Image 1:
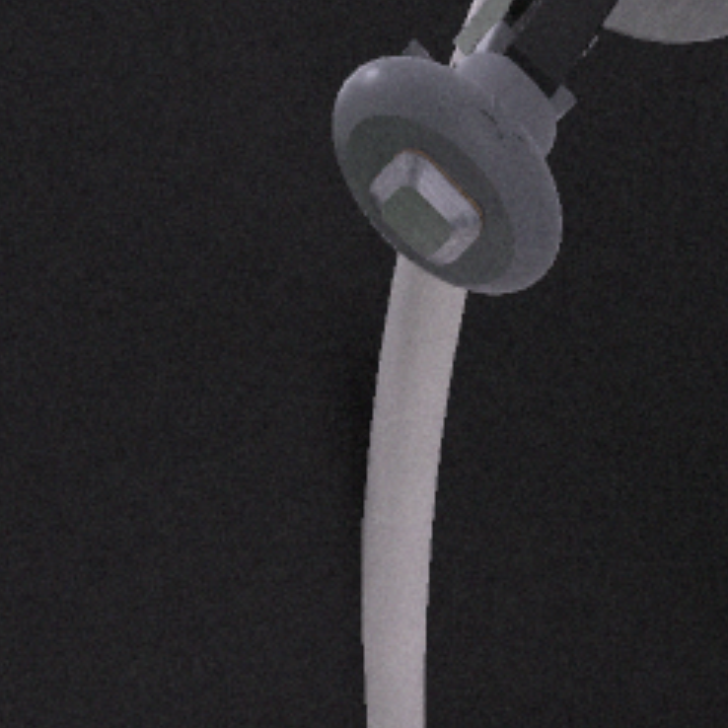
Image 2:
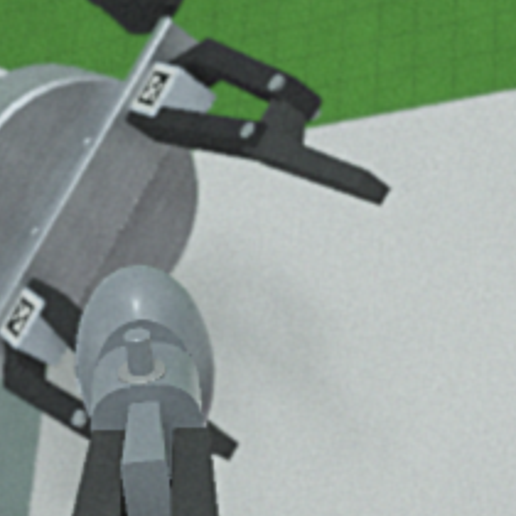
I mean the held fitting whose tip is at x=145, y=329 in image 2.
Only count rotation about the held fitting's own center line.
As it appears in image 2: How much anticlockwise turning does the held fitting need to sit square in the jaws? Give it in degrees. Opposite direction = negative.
-3.2
